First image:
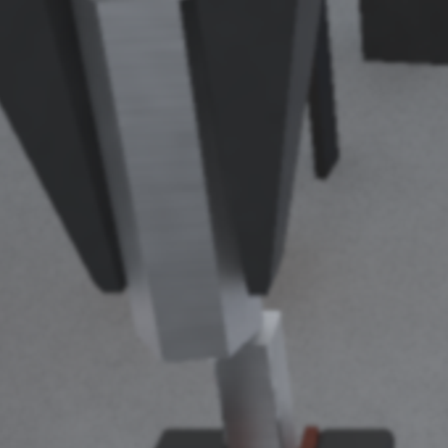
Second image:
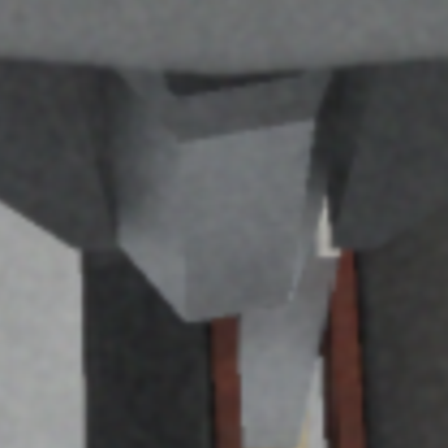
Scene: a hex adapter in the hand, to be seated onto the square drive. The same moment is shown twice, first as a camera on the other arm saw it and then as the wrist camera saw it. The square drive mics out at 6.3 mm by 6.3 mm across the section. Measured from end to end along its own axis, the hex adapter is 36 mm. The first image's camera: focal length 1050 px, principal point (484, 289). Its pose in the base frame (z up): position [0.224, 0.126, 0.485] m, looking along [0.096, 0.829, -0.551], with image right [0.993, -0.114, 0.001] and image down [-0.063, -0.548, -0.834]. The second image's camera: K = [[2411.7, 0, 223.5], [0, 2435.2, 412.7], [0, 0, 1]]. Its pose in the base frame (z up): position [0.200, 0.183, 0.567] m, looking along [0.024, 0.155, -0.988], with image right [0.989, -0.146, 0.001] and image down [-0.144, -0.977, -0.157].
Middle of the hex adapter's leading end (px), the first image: (201, 331)
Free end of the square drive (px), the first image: (245, 327)
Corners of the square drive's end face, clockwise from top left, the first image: (222, 309), (281, 310), (269, 345), (207, 344)
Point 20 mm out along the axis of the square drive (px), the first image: (219, 153)
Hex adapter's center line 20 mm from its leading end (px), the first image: (172, 152)
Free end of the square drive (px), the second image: (289, 206)
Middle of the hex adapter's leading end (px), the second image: (222, 228)
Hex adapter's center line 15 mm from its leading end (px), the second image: (223, 153)
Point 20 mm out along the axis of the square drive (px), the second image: (300, 113)
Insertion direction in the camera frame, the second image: [0.00, 0.17, 0.99]
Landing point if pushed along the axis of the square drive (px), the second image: (222, 229)
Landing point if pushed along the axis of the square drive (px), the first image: (201, 334)
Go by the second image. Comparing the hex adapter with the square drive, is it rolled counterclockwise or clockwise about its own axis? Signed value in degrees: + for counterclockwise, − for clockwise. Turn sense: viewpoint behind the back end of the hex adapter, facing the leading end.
10.3
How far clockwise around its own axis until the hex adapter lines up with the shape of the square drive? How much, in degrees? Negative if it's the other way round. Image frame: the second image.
10.3
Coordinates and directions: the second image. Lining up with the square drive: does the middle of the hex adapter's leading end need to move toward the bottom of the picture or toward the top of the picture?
Up
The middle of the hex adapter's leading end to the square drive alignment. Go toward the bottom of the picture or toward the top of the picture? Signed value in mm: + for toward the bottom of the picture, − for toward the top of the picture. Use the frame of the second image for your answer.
-1
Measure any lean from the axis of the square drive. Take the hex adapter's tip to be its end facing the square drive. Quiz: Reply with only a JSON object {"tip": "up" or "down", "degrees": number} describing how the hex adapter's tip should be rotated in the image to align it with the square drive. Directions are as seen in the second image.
{"tip": "up", "degrees": 1.9}
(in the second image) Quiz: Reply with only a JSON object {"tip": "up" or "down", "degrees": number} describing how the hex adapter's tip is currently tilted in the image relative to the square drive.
{"tip": "down", "degrees": 1.9}
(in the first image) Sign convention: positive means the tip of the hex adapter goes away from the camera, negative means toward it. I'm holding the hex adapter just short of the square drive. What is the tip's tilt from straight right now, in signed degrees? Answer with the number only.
-1.8
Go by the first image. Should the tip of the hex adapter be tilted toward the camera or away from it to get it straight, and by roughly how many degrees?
Away from the camera, 1.8°
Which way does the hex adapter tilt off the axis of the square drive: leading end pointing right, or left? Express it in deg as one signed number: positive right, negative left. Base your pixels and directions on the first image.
-0.9
